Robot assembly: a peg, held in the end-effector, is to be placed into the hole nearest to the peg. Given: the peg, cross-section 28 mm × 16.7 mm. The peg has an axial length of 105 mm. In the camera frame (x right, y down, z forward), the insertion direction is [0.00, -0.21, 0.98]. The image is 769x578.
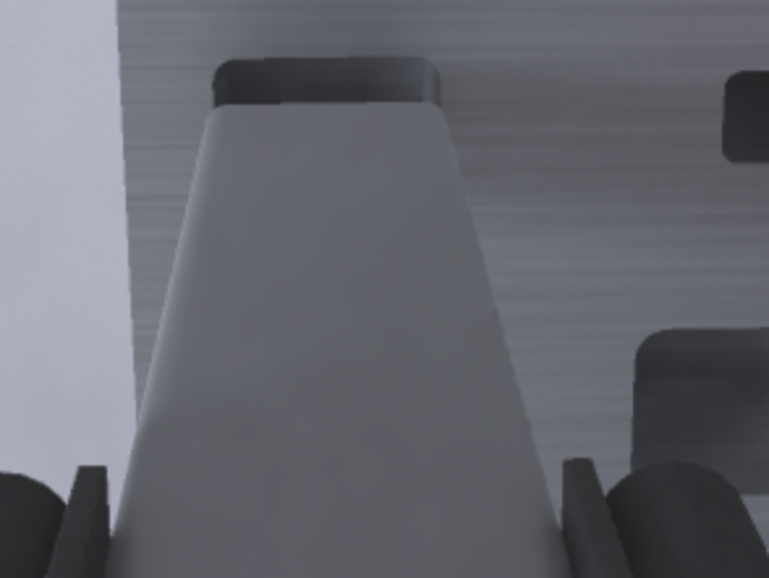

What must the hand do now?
It's lined up and straight, so guide it straight in.
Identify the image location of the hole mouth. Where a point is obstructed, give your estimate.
(326, 124)
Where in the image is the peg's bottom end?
(326, 171)
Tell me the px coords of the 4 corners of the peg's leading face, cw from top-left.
(204, 105), (446, 101), (445, 235), (209, 239)
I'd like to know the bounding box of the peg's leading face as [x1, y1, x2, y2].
[204, 101, 446, 239]
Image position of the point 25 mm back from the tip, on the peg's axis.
(328, 264)
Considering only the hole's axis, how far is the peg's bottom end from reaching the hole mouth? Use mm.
17.2 mm
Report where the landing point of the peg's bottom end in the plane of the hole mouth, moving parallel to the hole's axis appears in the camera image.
(325, 121)
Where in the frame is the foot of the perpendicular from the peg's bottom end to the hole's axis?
(328, 173)
